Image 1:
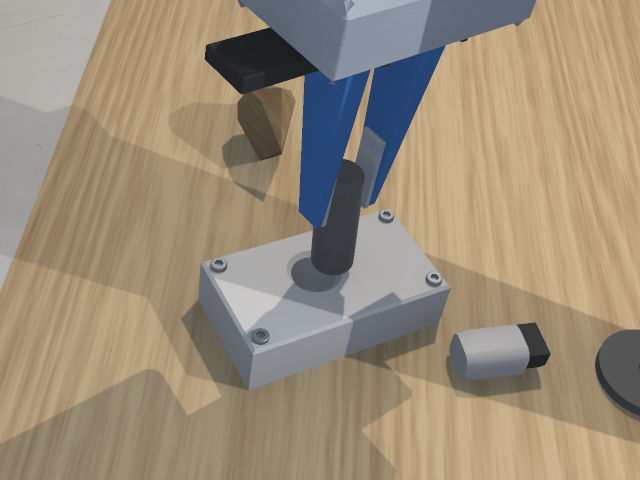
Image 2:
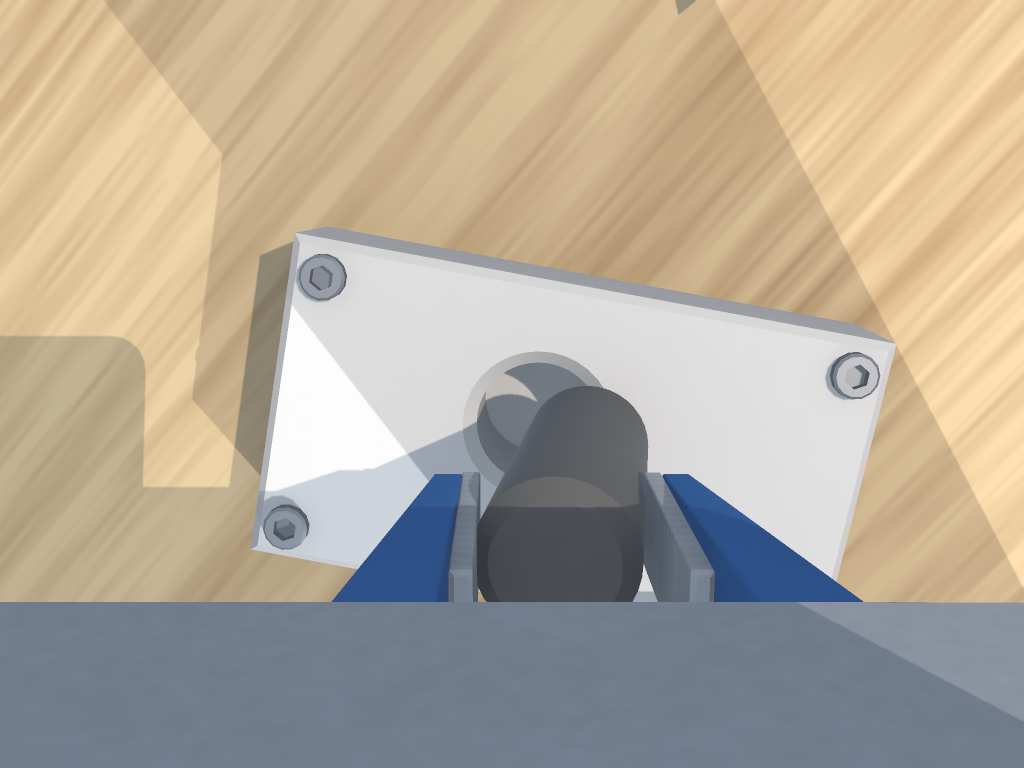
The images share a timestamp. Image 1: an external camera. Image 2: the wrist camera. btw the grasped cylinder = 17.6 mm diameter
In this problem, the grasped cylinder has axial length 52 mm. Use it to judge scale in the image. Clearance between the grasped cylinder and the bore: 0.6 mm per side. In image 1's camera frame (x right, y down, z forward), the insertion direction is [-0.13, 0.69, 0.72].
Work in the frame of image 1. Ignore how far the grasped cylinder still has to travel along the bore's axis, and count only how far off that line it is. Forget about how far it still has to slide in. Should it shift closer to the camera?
Yes

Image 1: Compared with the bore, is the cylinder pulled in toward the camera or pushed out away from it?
Pushed out

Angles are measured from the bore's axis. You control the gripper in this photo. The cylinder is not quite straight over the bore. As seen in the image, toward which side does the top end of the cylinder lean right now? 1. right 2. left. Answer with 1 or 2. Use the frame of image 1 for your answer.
2

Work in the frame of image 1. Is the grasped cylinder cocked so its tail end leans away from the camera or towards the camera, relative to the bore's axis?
towards

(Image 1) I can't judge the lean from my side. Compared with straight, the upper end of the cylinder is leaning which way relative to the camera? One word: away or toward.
toward

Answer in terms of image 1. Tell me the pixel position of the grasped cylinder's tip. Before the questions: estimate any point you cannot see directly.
(331, 261)

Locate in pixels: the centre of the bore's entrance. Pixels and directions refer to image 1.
(314, 271)

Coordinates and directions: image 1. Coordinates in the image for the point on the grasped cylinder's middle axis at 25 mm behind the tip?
(336, 220)

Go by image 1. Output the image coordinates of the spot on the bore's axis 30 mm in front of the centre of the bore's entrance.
(324, 219)

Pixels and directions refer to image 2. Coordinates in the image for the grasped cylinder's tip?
(588, 441)

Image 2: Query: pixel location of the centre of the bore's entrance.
(538, 426)

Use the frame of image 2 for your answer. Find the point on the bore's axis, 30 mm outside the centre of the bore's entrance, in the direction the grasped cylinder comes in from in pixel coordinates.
(533, 481)

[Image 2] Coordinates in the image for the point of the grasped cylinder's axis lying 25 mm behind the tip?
(575, 489)

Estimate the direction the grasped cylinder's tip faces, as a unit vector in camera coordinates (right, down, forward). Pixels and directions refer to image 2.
[0.13, -0.19, 0.97]

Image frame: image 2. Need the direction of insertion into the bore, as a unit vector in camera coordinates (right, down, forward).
[0.04, -0.18, 0.98]

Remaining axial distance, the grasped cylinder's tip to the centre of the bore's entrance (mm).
2.9 mm

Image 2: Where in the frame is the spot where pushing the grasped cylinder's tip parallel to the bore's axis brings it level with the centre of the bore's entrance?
(587, 437)

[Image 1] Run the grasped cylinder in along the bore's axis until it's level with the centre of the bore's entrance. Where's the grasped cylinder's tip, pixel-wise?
(330, 266)

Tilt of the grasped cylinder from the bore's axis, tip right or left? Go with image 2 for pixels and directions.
right

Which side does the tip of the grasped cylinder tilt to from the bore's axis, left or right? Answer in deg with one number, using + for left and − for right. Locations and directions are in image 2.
-5
